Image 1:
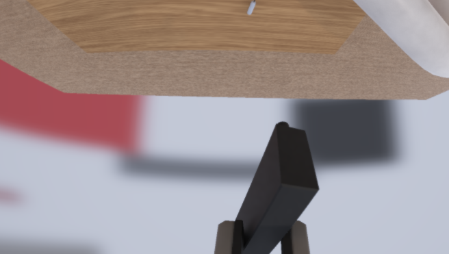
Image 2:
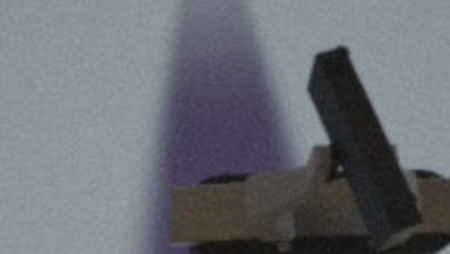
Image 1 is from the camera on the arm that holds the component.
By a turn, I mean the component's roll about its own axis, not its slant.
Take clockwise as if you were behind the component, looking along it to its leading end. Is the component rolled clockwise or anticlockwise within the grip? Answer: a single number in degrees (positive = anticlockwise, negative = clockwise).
-17
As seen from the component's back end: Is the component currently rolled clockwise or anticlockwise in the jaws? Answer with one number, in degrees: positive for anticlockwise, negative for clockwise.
-17
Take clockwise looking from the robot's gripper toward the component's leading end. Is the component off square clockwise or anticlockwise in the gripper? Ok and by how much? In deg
17° clockwise
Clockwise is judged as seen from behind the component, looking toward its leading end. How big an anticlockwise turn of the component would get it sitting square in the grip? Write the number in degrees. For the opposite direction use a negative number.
17
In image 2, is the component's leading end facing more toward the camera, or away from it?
toward
